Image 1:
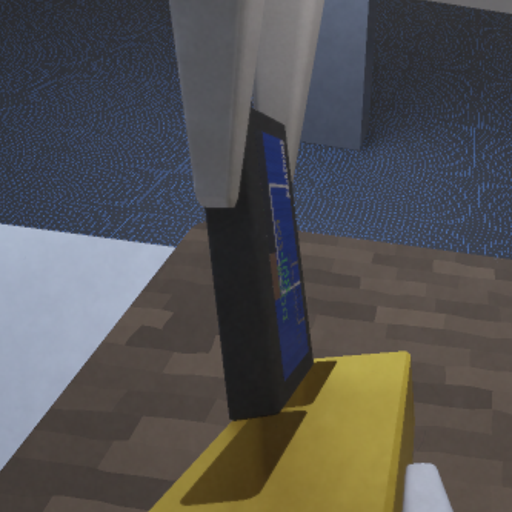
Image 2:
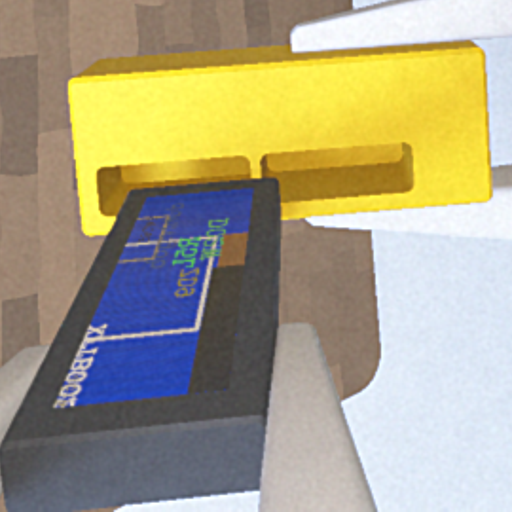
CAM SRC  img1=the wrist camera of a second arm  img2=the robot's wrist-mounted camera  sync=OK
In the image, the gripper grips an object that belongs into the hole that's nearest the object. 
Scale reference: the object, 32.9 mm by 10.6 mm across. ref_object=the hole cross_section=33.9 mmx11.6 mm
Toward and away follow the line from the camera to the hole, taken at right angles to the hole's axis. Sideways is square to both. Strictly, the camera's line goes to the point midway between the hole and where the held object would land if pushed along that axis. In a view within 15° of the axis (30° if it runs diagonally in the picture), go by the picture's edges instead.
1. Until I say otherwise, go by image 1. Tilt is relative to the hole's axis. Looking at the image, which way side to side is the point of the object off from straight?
Right
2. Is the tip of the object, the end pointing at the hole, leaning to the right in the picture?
Yes
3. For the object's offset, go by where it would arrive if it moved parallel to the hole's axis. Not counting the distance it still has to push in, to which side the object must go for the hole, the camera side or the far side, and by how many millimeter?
To the far side, 5.2 mm.
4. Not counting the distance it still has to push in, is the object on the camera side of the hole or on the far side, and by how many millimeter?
On the camera side, 5.2 mm.
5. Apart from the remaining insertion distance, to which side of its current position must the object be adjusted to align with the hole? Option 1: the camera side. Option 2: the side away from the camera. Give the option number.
2
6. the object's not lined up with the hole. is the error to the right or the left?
to the left
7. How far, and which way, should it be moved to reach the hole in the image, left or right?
5.9 mm right
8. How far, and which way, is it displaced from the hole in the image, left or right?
5.9 mm left
